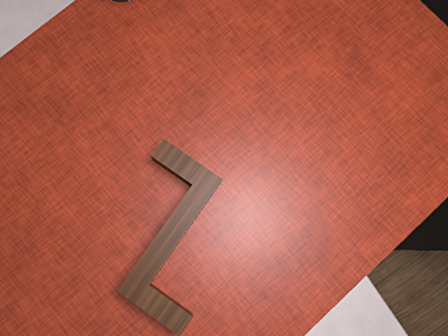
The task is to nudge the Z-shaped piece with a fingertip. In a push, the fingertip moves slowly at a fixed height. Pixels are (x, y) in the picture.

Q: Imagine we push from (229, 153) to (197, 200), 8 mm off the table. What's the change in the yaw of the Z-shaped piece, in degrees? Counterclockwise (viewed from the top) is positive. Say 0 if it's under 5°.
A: 0

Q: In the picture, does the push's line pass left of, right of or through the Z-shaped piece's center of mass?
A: Through it

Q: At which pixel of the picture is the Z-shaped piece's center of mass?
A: (171, 234)
